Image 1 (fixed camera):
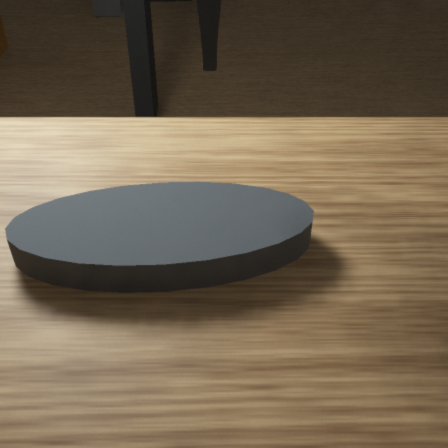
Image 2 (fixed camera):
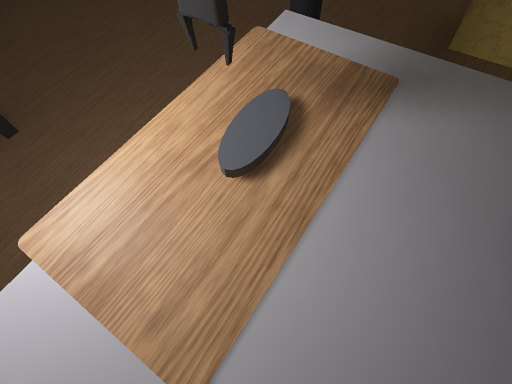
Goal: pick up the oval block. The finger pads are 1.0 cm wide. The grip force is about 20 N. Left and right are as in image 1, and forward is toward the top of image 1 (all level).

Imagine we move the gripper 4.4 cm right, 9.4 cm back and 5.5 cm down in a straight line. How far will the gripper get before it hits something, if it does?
All the way
